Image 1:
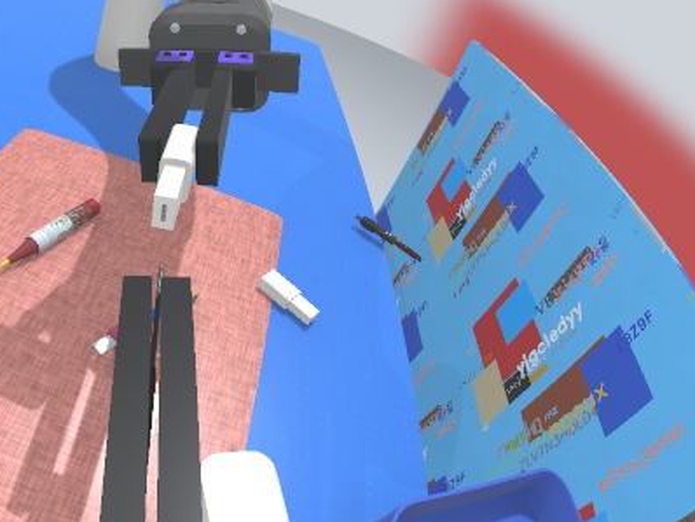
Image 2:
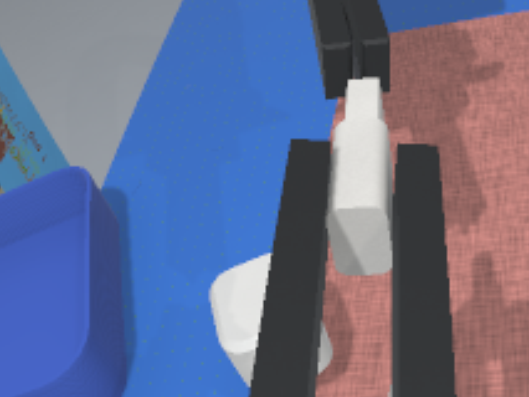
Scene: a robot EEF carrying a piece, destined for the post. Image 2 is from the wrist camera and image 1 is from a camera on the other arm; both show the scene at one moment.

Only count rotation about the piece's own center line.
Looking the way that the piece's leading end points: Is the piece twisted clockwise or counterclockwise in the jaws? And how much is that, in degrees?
counterclockwise, 8°

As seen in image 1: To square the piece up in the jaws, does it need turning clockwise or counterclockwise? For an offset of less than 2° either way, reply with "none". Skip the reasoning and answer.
counterclockwise

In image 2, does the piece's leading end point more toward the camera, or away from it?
away
